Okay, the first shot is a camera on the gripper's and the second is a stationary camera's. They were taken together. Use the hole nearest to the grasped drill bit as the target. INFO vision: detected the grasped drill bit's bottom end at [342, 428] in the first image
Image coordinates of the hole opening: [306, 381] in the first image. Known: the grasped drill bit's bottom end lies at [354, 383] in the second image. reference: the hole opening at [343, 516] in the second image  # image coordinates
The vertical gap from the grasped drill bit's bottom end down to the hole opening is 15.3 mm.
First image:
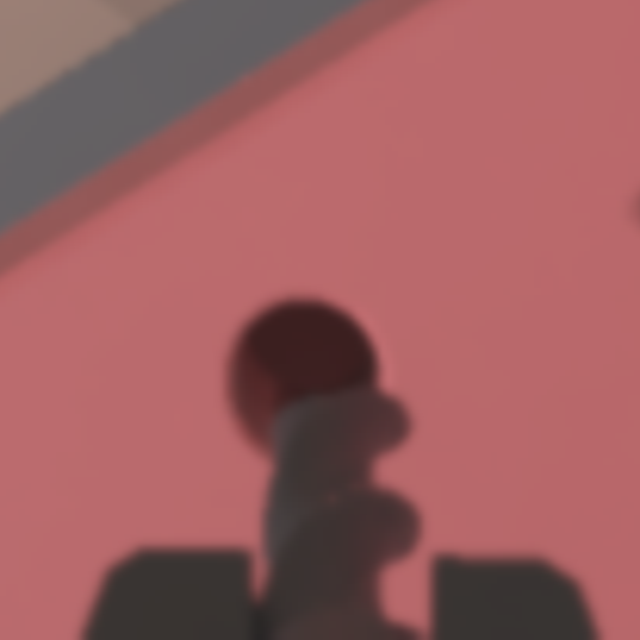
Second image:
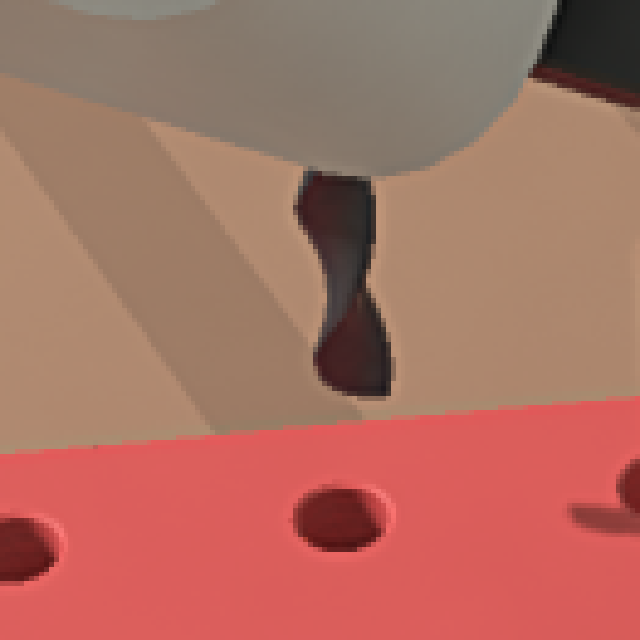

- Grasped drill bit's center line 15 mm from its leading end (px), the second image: [339, 248]
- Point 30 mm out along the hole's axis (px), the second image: [312, 253]
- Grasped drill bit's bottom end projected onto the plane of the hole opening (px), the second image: [369, 513]
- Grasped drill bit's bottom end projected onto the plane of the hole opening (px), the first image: [342, 356]
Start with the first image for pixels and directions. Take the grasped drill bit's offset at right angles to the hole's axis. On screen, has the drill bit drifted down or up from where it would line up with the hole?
Up
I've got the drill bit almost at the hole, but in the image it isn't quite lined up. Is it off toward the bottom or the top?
top
